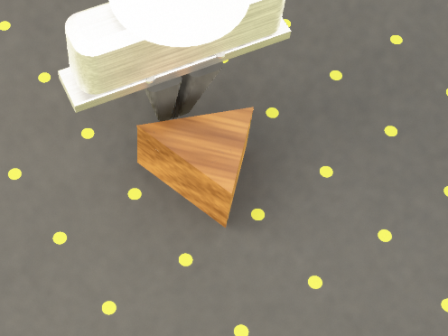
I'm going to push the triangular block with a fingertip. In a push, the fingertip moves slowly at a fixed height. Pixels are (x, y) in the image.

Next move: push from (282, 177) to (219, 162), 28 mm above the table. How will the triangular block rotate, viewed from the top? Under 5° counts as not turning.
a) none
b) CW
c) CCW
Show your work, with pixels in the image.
In the image, it goes mostly left.
The center of mass is at (205, 160). Projected to the push's height, it's at (206, 146).
The push's line passes below the center of mass.
Pushing left, below the center of mass, turns it clockwise.
Answer: b
